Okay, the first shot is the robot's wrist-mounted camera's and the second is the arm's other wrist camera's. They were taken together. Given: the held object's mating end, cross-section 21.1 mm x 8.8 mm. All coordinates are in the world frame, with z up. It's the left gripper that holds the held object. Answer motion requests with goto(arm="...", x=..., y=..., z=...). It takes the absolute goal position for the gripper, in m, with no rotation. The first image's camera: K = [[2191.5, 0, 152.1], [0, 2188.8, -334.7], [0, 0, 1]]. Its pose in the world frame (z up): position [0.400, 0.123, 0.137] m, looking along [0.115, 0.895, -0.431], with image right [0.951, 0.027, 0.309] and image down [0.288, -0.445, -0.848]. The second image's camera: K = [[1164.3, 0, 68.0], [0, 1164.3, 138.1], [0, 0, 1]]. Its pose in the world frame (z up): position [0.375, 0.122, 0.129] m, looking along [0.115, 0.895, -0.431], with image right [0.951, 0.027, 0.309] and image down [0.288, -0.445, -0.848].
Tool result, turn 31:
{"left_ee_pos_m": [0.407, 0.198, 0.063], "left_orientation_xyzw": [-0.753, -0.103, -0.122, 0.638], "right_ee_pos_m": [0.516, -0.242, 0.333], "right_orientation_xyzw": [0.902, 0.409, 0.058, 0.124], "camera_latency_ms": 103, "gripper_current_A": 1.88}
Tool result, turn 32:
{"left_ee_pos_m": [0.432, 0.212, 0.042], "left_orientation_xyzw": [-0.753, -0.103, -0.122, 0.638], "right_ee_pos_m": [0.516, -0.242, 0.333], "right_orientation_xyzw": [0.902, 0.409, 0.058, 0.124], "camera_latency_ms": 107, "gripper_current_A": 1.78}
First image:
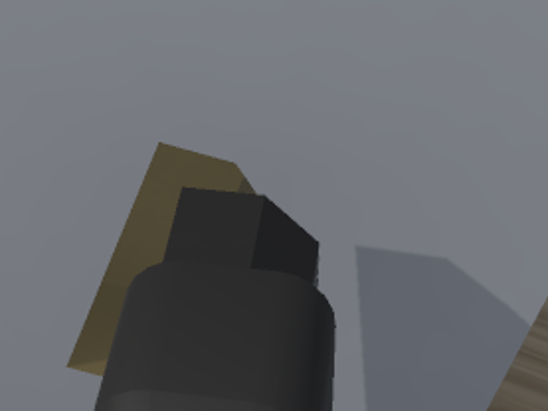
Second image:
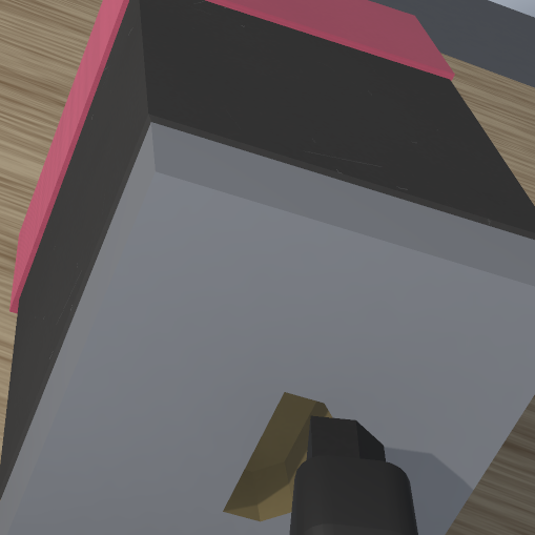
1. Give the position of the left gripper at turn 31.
[0.407, 0.198, 0.063]
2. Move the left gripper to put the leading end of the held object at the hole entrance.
goto(arm="left", x=0.429, y=0.222, z=0.036)
